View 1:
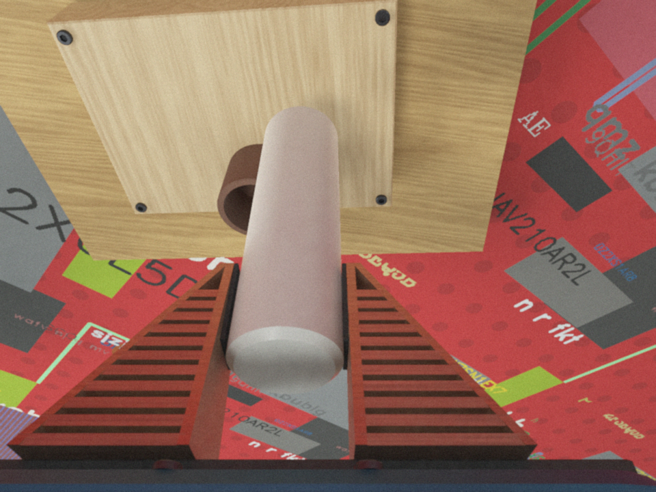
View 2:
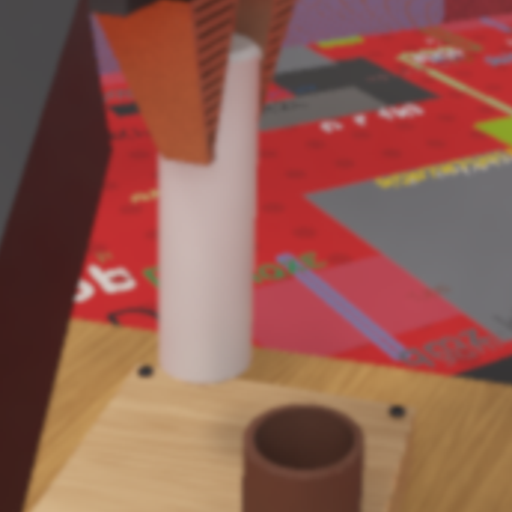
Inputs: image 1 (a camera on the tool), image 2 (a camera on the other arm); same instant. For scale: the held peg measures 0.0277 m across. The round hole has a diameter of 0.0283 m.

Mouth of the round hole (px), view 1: (255,210)
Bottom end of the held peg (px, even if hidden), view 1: (301,136)
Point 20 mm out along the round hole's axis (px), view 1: (248,241)
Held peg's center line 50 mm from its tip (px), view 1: (295,223)
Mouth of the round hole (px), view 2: (303,438)
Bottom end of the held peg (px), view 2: (205,363)
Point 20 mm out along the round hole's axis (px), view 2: (305,376)
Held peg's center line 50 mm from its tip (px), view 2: (207,211)
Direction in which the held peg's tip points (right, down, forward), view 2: [-0.05, 0.95, 0.31]
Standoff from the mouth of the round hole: 1.9 mm
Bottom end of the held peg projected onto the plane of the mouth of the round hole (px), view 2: (205,369)
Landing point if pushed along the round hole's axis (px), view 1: (302,134)

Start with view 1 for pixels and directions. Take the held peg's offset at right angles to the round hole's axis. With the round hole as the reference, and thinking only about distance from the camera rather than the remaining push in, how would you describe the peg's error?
Closer to the camera than the target

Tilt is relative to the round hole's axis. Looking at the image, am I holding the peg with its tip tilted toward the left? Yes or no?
Yes

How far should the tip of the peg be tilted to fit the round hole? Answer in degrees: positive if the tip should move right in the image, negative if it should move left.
+2°

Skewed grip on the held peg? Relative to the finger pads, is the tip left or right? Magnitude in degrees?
0°

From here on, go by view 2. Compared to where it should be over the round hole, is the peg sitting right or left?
left

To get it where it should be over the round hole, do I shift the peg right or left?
right
